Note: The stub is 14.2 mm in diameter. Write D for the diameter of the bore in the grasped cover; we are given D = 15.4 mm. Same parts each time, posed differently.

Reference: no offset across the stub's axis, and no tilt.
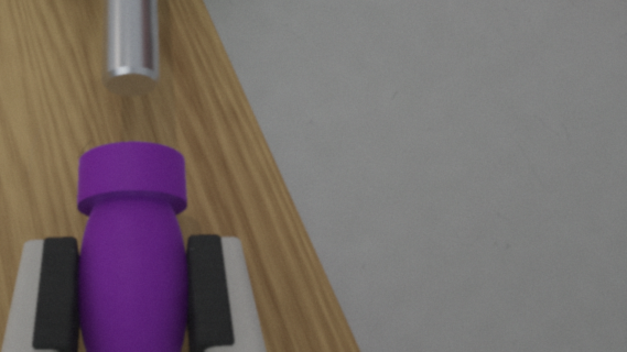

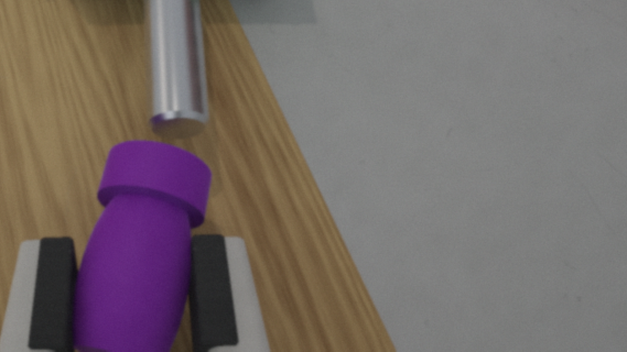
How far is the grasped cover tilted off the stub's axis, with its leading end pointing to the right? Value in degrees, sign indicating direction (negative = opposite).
14
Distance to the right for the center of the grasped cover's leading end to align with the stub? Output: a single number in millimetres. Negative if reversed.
5
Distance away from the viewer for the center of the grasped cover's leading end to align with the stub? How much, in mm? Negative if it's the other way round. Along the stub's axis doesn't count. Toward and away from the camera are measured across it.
-4
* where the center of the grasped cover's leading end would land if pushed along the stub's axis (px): (158, 136)

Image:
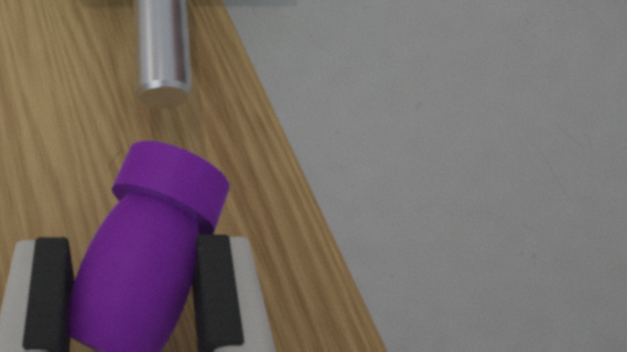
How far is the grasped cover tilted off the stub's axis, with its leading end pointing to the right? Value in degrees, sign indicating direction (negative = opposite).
24
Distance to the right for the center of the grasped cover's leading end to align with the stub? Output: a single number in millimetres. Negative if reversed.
-3
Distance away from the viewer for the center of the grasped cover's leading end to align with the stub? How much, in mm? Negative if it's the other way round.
3
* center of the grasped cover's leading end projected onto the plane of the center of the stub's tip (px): (175, 90)

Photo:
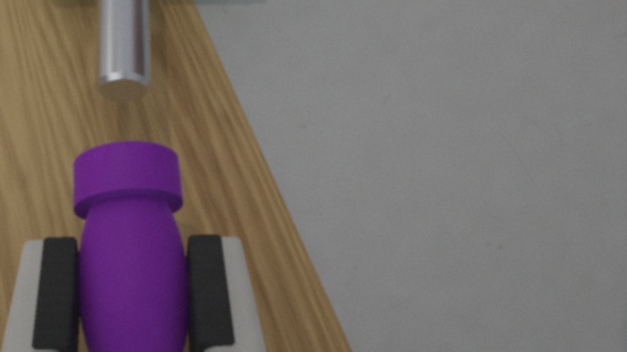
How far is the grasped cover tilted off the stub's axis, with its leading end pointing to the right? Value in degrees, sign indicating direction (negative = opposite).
-3
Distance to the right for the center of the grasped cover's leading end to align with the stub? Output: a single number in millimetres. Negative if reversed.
-1
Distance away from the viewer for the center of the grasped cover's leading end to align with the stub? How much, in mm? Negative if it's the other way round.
3
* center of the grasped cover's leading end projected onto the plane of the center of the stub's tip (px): (125, 84)

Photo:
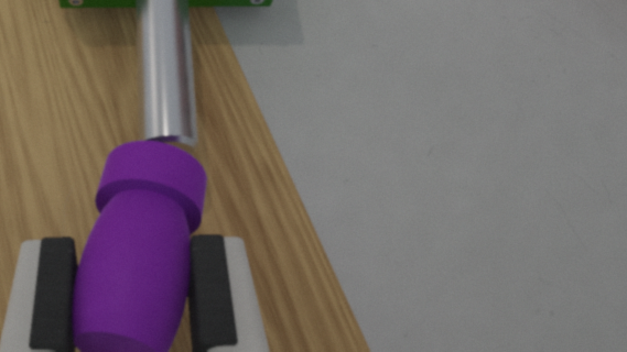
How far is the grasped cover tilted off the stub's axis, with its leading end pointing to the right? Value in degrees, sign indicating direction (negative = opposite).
12
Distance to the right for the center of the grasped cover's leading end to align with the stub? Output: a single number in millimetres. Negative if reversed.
3
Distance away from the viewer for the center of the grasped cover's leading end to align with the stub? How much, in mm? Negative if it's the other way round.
1
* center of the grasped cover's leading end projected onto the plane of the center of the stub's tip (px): (155, 151)
